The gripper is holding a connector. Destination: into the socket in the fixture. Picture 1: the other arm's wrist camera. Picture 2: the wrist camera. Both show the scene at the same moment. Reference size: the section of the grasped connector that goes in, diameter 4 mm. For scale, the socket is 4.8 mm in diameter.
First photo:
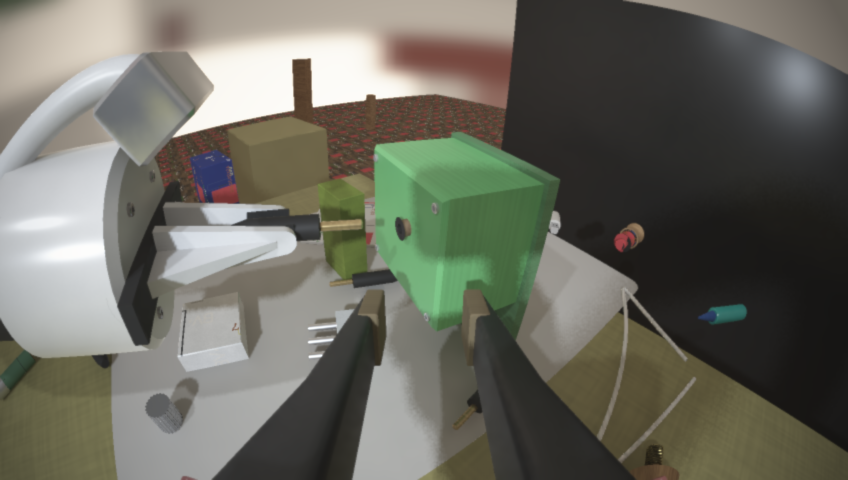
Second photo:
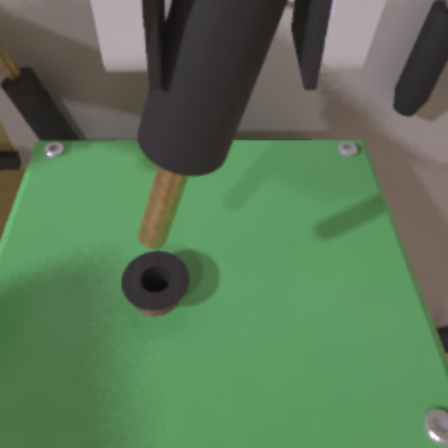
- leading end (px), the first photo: x=362, y=224
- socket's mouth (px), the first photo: x=399, y=228
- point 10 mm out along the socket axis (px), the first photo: x=378, y=233
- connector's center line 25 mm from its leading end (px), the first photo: x=302, y=227
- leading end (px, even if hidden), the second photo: x=151, y=238
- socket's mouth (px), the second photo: x=155, y=279
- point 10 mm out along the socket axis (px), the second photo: x=152, y=237
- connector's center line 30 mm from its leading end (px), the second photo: x=209, y=58
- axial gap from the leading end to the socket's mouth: 16.8 mm
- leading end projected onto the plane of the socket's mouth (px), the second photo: x=156, y=312
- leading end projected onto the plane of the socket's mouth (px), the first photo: x=399, y=216

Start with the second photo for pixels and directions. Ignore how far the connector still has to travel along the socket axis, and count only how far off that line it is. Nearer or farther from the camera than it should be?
nearer

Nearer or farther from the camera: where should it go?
farther

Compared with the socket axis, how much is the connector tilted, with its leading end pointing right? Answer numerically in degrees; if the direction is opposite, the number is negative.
-14

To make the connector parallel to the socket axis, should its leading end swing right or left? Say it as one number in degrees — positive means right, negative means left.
14

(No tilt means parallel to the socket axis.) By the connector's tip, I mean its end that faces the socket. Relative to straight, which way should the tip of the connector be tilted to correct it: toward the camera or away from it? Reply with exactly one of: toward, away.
toward
